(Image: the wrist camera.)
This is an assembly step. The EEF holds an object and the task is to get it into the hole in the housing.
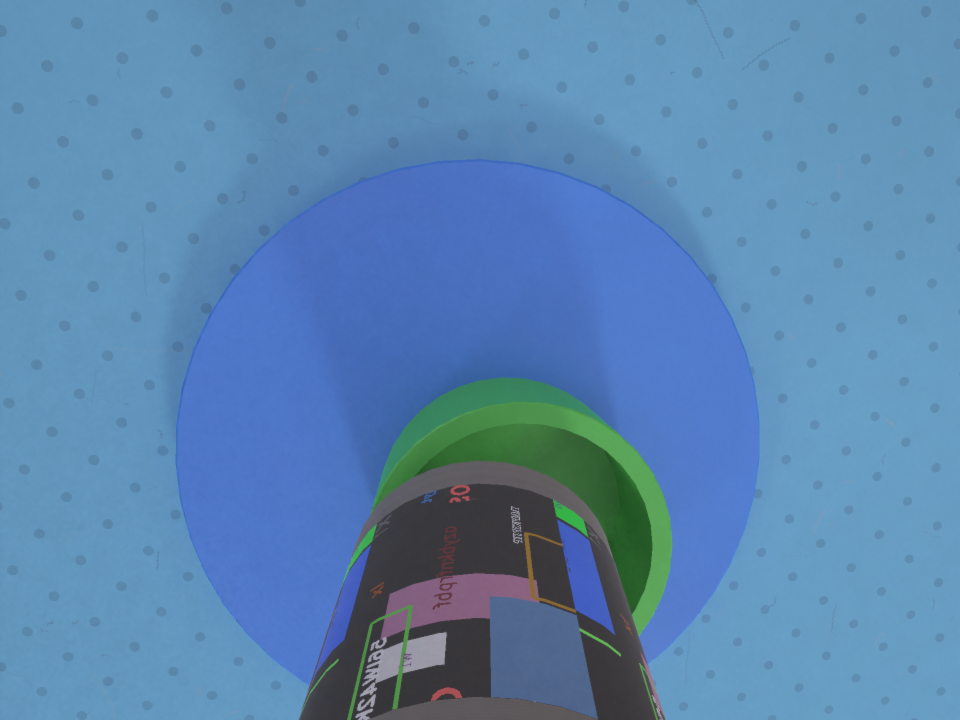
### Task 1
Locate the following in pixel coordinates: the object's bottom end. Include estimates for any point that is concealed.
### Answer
(482, 571)
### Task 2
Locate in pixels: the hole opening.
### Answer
(521, 554)
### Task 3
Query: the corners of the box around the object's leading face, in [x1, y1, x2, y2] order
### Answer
[362, 464, 601, 665]
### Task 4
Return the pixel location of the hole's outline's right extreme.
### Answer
(650, 524)
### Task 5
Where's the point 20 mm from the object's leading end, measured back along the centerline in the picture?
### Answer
(482, 633)
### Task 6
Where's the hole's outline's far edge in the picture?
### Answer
(546, 674)
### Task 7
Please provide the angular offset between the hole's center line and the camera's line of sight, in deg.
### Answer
26.1°
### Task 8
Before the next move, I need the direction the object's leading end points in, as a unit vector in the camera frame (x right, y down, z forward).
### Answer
[0.00, -0.32, 0.95]
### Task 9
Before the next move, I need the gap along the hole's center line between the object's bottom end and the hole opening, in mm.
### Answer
7.5 mm
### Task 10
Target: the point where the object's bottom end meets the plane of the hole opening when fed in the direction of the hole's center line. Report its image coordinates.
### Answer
(480, 557)
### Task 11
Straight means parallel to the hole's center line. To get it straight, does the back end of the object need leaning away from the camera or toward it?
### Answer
Toward the camera
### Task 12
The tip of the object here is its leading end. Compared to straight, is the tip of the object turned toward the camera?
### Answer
Yes
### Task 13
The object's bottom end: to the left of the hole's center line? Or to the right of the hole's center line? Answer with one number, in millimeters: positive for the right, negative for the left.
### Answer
-10.1
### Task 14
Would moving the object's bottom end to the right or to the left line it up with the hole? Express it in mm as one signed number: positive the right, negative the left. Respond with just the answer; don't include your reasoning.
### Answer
10.1
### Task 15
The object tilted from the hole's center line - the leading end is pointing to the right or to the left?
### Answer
right
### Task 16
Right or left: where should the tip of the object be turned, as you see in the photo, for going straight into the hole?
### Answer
left
